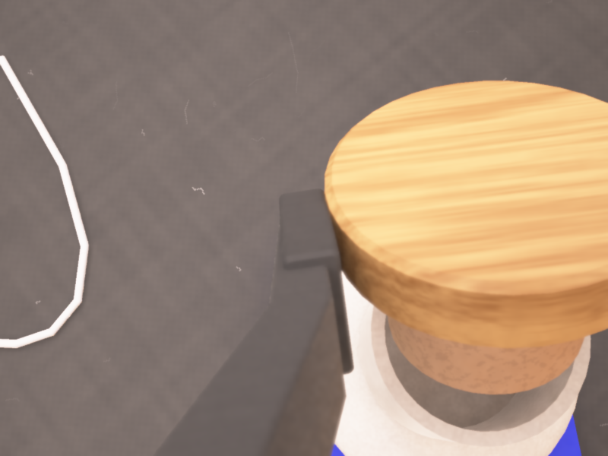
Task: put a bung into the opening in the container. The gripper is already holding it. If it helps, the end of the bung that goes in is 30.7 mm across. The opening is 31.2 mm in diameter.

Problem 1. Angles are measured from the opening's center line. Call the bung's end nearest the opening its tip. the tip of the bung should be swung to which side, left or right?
left

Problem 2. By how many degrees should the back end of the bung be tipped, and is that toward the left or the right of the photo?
6°, toward the right.

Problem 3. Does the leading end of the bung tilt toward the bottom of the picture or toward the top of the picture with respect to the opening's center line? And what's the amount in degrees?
34 deg down

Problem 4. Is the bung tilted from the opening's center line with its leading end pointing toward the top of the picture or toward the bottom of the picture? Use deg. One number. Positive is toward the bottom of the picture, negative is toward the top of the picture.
34

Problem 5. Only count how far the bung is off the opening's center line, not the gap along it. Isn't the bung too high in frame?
Yes

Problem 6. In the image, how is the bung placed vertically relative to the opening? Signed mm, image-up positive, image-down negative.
+1 mm

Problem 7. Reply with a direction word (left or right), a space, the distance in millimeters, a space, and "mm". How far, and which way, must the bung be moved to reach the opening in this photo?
right 2 mm

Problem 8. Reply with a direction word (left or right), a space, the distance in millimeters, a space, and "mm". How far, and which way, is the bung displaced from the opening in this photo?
left 2 mm
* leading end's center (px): [483, 315]
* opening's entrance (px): [480, 332]
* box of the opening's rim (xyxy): [384, 239, 576, 431]
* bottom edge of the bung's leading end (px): [495, 394]
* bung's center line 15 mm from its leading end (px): [489, 241]
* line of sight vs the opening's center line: 15 deg
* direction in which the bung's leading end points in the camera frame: [0.12, 0.75, 0.65]
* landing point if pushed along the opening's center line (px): [470, 323]
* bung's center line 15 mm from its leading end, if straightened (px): [511, 299]
